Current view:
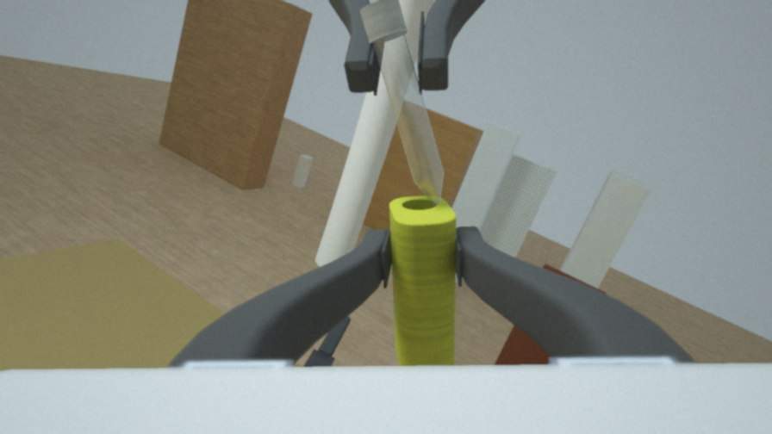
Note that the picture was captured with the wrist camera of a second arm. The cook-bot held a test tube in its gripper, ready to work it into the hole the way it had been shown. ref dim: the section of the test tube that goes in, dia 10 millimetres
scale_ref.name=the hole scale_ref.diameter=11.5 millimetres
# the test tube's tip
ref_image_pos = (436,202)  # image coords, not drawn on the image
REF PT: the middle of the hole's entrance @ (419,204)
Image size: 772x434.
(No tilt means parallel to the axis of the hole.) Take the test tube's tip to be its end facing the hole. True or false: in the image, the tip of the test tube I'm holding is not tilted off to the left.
True

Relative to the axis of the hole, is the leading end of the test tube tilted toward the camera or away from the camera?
Toward

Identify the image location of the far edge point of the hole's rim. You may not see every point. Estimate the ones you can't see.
(419,199)

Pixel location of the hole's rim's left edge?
(401,204)

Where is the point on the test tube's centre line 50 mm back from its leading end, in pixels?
(391,48)

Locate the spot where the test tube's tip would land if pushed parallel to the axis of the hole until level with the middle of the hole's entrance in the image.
(436,204)

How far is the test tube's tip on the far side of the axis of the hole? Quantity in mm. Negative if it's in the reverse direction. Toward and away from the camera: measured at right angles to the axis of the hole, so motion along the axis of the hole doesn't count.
-0.1

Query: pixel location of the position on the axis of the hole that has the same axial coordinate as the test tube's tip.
(419,203)

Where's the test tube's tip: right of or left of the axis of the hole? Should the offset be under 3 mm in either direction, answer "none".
Right

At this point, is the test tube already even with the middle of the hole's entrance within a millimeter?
Yes

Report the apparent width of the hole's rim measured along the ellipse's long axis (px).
35 px

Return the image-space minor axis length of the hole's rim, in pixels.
11 px

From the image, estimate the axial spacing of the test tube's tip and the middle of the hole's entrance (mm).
0.5 mm
